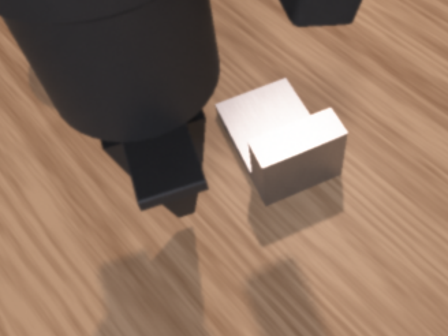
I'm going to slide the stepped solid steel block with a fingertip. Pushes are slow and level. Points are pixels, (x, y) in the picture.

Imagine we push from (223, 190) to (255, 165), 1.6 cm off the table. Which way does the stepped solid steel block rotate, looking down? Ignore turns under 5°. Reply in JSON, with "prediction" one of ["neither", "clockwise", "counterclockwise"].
{"prediction": "neither"}

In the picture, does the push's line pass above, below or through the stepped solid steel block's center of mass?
Through it

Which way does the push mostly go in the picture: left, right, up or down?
right
